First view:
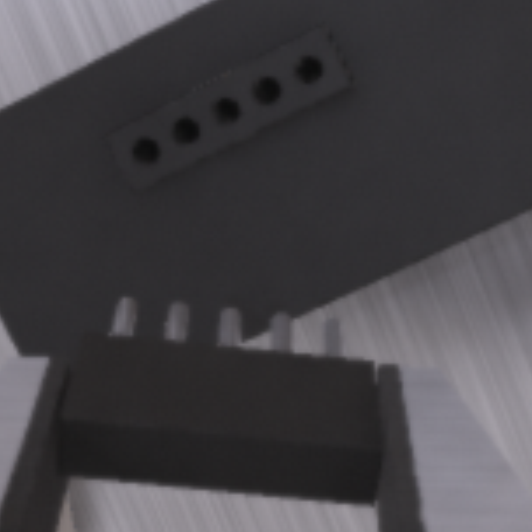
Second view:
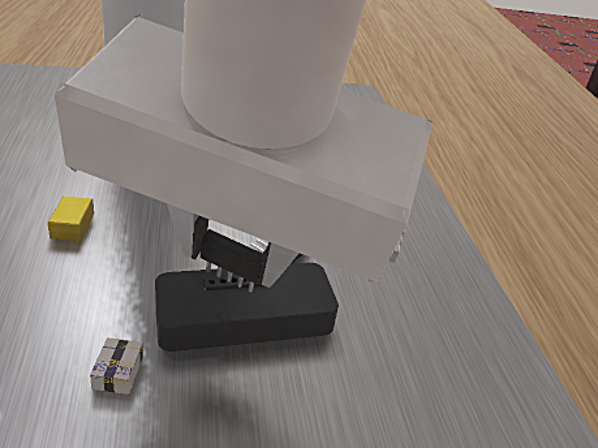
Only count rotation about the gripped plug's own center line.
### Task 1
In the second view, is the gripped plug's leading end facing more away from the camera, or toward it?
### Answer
away

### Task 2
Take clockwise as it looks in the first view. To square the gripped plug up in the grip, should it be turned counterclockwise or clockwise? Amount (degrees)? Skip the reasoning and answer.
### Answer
5° counterclockwise

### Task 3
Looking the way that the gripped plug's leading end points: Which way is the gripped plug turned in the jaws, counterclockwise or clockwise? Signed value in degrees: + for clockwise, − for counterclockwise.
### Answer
+5

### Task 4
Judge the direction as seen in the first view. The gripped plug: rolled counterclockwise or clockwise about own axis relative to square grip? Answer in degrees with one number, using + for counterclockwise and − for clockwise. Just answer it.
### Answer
-5

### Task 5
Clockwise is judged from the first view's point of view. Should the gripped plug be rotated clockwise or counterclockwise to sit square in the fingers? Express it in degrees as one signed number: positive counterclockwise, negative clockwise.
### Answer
+5
